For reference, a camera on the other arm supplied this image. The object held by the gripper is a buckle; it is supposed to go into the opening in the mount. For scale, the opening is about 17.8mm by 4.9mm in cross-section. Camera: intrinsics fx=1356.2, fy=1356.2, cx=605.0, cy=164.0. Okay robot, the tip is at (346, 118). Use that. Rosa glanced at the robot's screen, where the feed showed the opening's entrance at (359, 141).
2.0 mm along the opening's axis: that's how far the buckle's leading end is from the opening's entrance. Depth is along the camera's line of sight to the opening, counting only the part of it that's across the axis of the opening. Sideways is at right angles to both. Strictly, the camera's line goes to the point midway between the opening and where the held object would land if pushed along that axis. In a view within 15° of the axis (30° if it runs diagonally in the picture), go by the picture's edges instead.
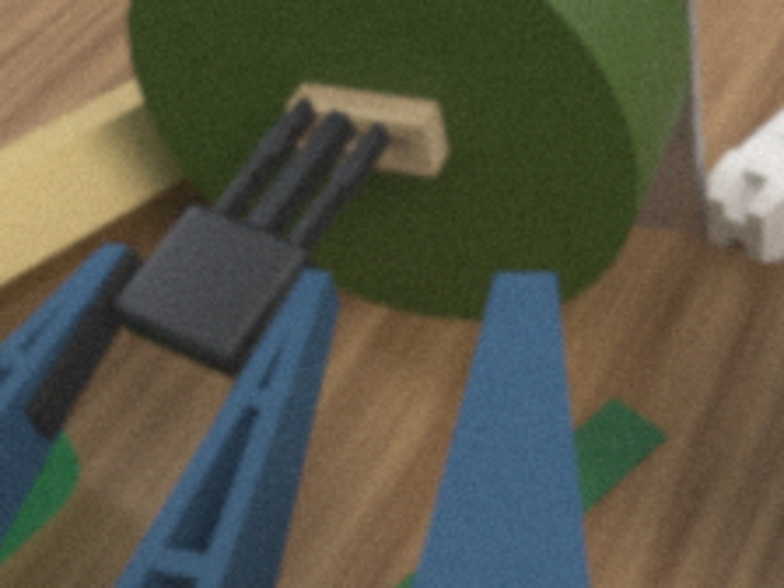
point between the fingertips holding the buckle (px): (221, 273)
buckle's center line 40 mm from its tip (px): (182, 334)
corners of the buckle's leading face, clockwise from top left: (300, 95), (384, 123), (392, 141), (310, 113)
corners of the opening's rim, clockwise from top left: (304, 122), (409, 137), (415, 161), (311, 146)
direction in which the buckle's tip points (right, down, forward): [0.46, -0.75, 0.48]
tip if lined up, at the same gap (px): (354, 150)
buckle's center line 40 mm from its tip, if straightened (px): (212, 312)
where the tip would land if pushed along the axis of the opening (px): (352, 110)

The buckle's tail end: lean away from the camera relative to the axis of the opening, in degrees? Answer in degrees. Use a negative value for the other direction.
+16

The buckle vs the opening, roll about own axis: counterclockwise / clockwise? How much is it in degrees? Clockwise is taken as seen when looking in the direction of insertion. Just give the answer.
clockwise, 1°

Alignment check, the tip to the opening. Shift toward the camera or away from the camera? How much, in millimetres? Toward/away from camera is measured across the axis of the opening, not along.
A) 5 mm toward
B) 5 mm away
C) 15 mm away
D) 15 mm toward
B

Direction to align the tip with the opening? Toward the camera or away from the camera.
away

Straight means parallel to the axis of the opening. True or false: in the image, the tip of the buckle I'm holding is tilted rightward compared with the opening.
True

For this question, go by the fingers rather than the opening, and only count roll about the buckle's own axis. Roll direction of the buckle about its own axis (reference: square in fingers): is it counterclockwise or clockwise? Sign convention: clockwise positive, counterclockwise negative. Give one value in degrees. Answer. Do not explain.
-1
